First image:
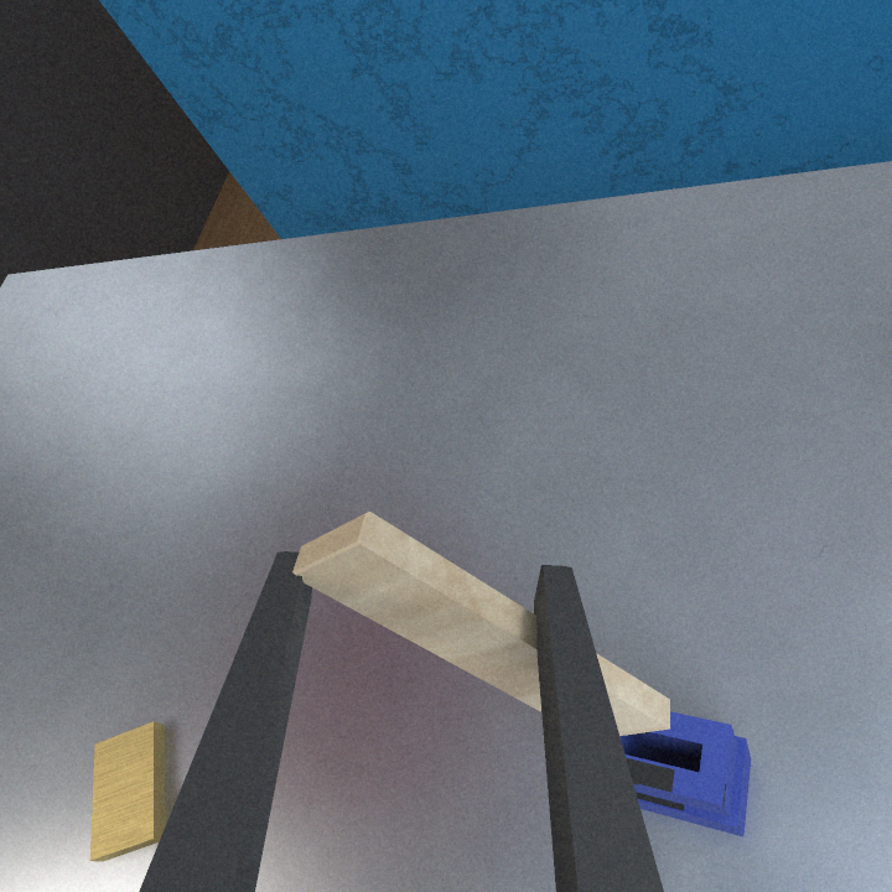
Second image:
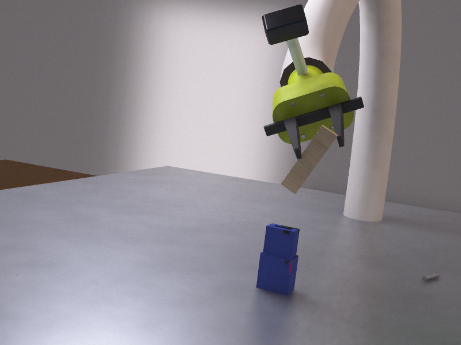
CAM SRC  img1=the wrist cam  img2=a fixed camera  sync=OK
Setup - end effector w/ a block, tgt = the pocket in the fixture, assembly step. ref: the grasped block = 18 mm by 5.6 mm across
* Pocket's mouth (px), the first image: [659, 748]
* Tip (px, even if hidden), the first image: [631, 720]
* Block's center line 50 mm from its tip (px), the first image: [442, 610]
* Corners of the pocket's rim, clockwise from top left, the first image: [622, 725], [702, 744], [699, 772], [618, 752]
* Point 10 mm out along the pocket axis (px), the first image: [653, 741]
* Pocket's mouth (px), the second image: [283, 227]
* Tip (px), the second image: [288, 188]
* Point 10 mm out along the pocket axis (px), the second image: [284, 217]
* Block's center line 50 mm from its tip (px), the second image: [316, 149]
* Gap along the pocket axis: 40.4 mm
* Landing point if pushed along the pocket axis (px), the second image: [283, 227]
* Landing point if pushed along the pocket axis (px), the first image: [659, 753]

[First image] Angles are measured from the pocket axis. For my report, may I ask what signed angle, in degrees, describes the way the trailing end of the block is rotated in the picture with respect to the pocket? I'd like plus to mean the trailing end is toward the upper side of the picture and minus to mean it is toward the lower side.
+12.6°

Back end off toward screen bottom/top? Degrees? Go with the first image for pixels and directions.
Toward screen top, 12.6°

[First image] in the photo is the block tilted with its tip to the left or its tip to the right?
right

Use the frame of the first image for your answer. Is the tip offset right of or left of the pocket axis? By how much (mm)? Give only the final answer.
Left, 0.3 mm

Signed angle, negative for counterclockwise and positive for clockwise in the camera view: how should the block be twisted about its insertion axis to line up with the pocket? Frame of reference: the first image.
11.9°

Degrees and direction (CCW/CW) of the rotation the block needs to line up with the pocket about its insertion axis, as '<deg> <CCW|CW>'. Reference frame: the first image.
11.9 CW

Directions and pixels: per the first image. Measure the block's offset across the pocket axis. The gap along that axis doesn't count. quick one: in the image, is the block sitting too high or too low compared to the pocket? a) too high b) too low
b

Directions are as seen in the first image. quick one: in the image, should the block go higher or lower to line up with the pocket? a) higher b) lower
a
